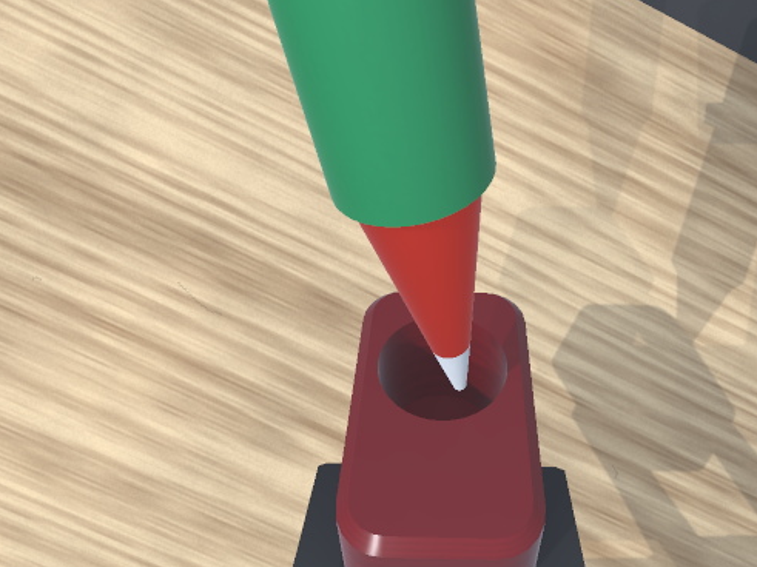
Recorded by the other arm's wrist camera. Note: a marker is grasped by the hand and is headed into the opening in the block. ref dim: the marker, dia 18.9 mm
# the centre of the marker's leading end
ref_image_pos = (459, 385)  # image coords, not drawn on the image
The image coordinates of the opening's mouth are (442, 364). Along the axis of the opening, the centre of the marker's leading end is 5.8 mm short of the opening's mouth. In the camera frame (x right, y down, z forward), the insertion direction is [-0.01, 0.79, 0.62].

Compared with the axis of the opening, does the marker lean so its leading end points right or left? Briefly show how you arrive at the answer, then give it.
Leading end at (459, 385)
50 mm back along its center line: (392, 81)
If it were straight, that would be at (473, 78)
The difference has a component of 81.7 px left
At about 9.84 px/mm, that's 81.7 / 9.84 = 8.3 mm
Its rear end leans asin(8.3 / 50) = 10° that way, so its leading end points right
Answer: right
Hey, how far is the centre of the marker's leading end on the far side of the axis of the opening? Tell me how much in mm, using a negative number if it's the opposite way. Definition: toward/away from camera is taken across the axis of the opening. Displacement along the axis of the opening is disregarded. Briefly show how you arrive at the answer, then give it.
Leading end at (459, 385), opening at (442, 364)
Gap along the axis ≈ 5.8 mm
Pushed straight in, it lands at (458, 408)
Its miss has a component of 43.6 px towards the camera
Scale that way ≈ 5.23 px/mm
Offset = 43.6 / 5.23 = 8.3 mm
Answer: -8.3
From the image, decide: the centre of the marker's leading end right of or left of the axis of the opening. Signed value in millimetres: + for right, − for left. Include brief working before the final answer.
Leading end at (459, 385), opening at (442, 364)
Gap along the axis ≈ 5.8 mm
Pushed straight in, it lands at (458, 408)
Its miss has a component of 17.7 px right
Scale that way ≈ 6.32 px/mm
Offset = 17.7 / 6.32 = 2.8 mm
Answer: 2.8
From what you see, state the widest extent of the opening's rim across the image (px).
130
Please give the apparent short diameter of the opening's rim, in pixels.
104
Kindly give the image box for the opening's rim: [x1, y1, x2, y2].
[377, 316, 507, 420]
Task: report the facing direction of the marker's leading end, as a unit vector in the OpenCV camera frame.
[0.15, 0.78, 0.60]
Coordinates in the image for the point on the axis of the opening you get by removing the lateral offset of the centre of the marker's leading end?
(442, 340)
